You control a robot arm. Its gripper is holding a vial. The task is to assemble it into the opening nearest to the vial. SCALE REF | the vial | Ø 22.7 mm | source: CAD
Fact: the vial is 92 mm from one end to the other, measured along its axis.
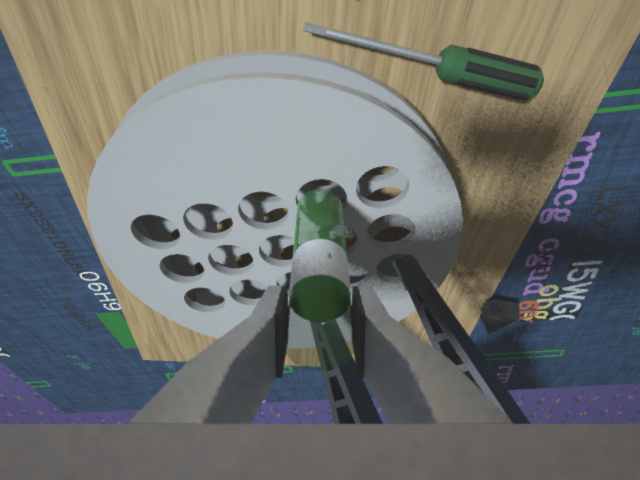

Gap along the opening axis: 4 mm

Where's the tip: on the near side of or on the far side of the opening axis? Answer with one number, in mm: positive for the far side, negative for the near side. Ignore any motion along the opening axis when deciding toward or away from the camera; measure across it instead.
2

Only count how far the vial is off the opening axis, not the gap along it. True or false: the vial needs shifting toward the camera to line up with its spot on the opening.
True

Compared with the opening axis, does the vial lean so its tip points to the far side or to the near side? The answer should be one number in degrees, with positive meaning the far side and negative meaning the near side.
12

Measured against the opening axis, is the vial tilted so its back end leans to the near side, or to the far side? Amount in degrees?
12 degrees to the near side
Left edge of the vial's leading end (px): (299, 208)
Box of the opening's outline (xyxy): [295, 179, 347, 219]
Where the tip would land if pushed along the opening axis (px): (320, 202)
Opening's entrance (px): (321, 200)
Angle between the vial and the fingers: 21 degrees
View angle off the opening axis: 39 degrees
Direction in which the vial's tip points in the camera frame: [0.00, -0.54, 0.84]
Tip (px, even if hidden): (319, 208)
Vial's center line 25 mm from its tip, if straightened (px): (319, 243)
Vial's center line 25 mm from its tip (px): (319, 234)
